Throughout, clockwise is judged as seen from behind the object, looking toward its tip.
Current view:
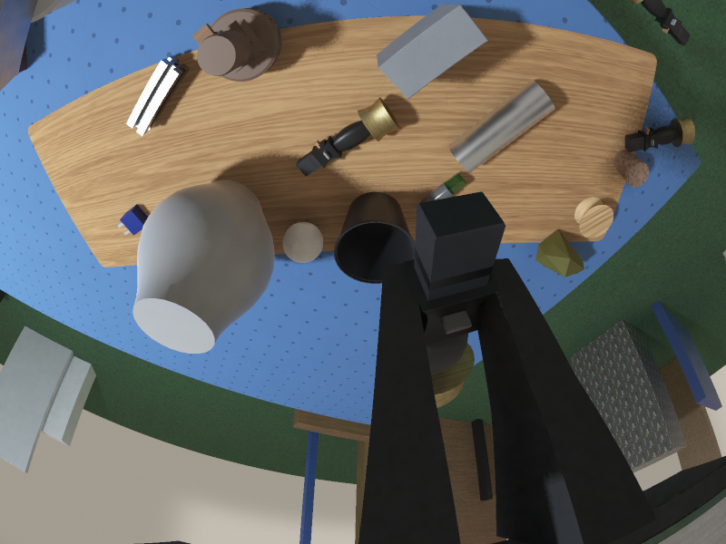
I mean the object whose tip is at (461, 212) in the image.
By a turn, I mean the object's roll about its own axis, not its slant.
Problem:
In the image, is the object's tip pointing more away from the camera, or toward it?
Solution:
toward

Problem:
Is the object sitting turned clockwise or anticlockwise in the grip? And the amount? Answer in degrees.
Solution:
clockwise, 11°
